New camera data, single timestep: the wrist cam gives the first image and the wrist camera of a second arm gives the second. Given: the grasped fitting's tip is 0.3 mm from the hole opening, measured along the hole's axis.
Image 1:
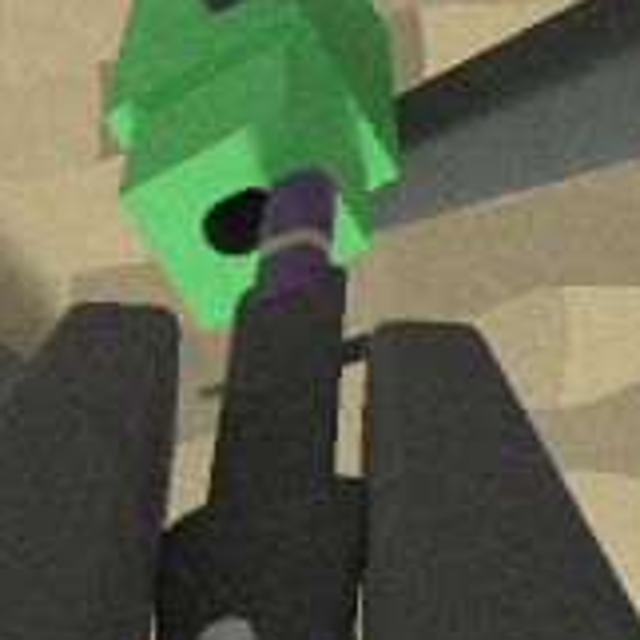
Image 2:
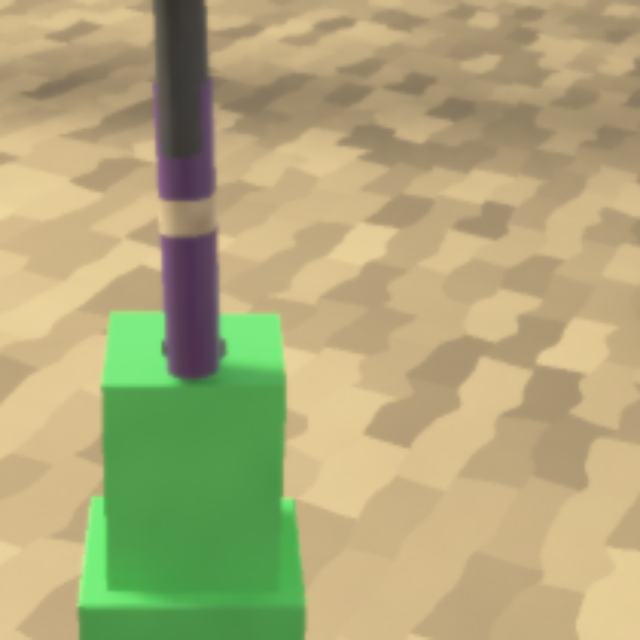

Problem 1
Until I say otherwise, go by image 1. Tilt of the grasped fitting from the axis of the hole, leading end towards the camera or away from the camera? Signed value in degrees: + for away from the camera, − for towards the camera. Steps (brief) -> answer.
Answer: Leading end at [301, 193]
30 mm back along its center line: [269, 494]
If it were straight, that would be at [291, 452]
The difference has a component of 45.2 px away from the camera
At about 19.67 px/mm, that's 45.2 / 19.67 = 2.3 mm
Its back end leans asin(2.3 / 30) = 4° that way, so its leading end points towards the camera
Answer: -4
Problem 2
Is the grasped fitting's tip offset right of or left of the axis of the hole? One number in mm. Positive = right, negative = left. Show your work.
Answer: Leading end at [301, 193], hole at [243, 222]
Gap along the axis ≈ 0.3 mm
Pushed straight in, it lands at [301, 191]
Its miss has a component of 55.7 px right
Scale that way ≈ 17.64 px/mm
Offset = 55.7 / 17.64 = 3.2 mm
Answer: 3.2
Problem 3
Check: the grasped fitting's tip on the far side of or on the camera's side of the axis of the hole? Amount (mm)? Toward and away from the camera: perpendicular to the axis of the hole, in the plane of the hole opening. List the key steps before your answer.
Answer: Image 1: leading end at [301, 193], hole at [243, 222]
Image 2: leading end at [194, 367], hole at [194, 347]
Let g be the gap along the axis, d the offset away from image 1's camera, and s the offset to the right in image 1
s ≈ 3.2 mm
In image 1 it looks -1.9 mm out along the axis: 0.39 g + 0.92 d - 0.03 s = -1.9
In image 2 it looks -1.1 mm out along the axis: 0.94 g + 0.2 d - 0.29 s = -1.1
Solving: g = 0.3 mm, d = -2.1 mm
Answer: camera's side, 2.1 mm
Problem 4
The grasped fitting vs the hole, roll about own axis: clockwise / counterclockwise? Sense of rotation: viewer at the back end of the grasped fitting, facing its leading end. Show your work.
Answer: Across its leading end, its midline runs from [268, 205] to [334, 181]
Matched to the hole, that would run from [270, 208] to [332, 177]
So it's rolled about 7° clockwise
Answer: clockwise
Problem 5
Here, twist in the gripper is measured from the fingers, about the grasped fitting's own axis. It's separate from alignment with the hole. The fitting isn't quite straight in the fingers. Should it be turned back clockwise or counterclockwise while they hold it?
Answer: It should be turned back clockwise, 26 degrees.
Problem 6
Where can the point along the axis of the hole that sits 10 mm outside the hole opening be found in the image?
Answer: [236, 296]
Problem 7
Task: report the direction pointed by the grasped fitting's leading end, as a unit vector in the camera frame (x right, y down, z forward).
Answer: [0.06, -0.52, 0.85]
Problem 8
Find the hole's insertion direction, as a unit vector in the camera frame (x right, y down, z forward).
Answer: [0.02, -0.46, 0.89]
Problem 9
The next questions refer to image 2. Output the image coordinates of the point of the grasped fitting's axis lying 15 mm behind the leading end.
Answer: [182, 65]
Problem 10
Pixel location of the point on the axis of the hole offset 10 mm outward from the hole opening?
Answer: [196, 160]
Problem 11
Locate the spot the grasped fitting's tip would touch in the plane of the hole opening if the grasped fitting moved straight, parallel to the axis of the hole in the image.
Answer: [194, 373]
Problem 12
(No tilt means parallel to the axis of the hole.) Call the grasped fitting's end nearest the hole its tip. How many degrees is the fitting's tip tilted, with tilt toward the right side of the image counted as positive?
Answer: 3°
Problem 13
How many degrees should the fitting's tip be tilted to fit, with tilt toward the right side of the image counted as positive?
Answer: -3°
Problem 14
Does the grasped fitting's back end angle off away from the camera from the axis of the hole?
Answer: yes
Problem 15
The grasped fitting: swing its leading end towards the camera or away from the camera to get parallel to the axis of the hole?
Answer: away
